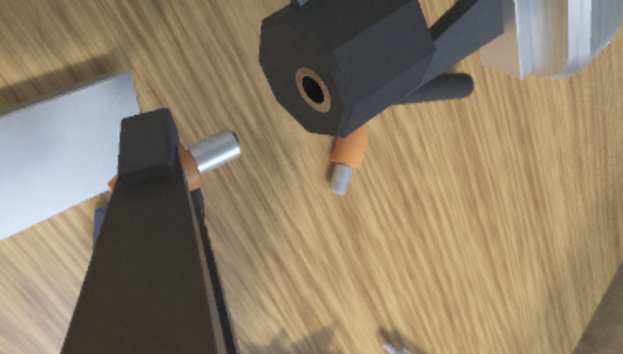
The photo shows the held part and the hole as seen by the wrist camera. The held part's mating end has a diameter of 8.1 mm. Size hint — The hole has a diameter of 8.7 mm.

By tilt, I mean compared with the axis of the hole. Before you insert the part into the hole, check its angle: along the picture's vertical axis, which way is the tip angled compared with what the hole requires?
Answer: Down

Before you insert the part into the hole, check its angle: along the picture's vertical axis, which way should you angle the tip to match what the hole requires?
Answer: Up
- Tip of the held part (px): (236, 140)
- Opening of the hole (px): (312, 90)
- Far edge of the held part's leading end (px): (233, 142)
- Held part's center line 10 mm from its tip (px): (202, 156)
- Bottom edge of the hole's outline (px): (321, 103)
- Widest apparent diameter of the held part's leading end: 22 px
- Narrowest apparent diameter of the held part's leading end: 6 px
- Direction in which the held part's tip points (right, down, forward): [0.88, -0.42, 0.21]
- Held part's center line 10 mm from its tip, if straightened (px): (205, 160)
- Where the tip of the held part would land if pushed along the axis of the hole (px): (313, 89)
